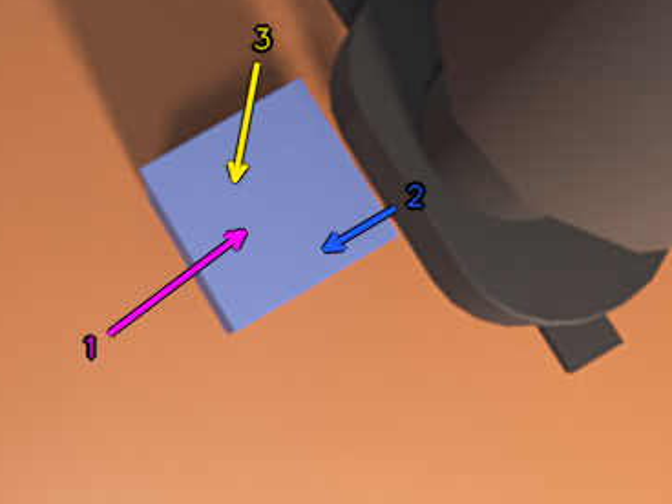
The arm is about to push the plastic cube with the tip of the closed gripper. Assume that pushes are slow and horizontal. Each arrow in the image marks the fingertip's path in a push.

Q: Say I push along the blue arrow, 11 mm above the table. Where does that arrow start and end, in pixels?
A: From [393, 209] to [326, 248]

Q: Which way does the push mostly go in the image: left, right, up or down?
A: left

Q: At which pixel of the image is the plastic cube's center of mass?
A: [260, 216]

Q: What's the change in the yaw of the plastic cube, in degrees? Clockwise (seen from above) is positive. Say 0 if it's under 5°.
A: 14
